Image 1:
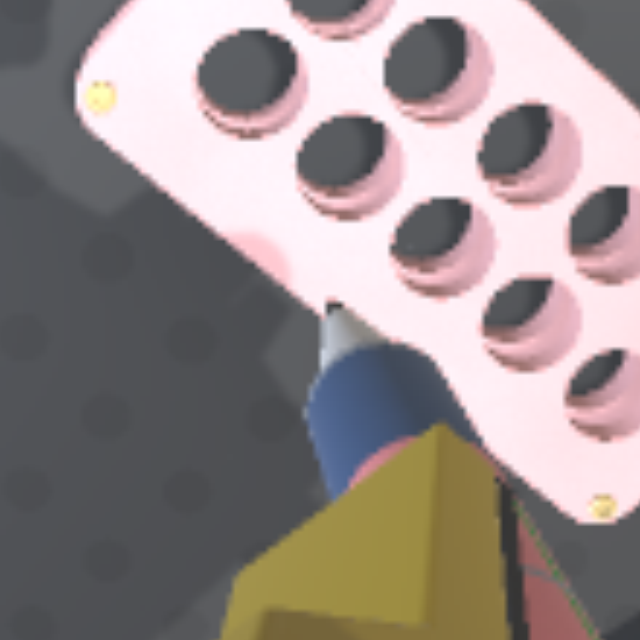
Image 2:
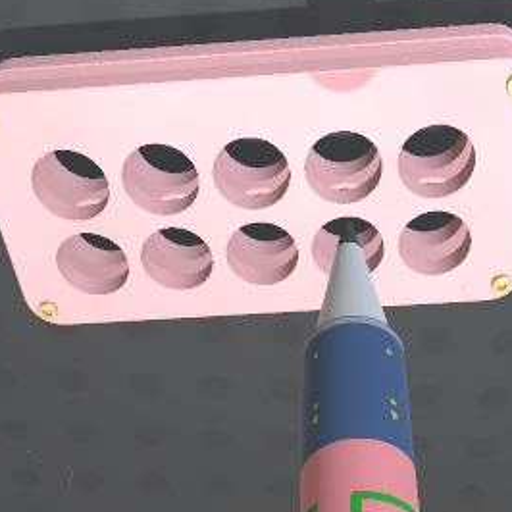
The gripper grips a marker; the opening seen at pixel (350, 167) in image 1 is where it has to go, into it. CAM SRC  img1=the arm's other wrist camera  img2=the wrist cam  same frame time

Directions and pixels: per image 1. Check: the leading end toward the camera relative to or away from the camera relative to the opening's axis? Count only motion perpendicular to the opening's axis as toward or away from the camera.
away
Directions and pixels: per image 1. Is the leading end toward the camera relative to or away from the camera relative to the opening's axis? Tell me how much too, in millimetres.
4.5 mm away
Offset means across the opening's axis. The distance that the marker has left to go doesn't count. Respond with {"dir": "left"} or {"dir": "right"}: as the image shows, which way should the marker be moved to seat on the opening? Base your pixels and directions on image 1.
{"dir": "right"}
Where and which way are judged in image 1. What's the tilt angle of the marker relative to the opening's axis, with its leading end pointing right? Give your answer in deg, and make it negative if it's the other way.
-2
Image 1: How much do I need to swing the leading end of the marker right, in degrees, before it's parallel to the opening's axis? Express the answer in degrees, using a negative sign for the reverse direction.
2
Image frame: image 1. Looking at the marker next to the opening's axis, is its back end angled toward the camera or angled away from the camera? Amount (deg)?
1° toward
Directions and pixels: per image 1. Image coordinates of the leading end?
(331, 303)
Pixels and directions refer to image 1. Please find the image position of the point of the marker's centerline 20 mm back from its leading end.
(354, 353)
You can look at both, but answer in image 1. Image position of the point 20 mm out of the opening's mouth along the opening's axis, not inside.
(365, 200)
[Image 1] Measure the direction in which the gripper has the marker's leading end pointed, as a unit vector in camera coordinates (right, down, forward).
[-0.19, -0.37, 0.91]
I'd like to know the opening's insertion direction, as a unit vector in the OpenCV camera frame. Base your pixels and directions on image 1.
[-0.15, -0.40, 0.90]
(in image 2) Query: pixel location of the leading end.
(347, 224)
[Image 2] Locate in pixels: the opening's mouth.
(343, 168)
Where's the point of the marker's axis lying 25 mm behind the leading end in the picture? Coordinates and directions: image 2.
(351, 305)
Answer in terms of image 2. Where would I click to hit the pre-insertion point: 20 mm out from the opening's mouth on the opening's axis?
(345, 212)
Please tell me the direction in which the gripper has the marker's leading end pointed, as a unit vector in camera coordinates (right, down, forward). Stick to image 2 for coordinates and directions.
[0.00, -0.73, 0.68]
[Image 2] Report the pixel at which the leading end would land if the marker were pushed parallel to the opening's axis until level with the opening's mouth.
(343, 123)
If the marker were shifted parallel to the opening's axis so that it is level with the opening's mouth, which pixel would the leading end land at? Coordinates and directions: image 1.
(303, 214)
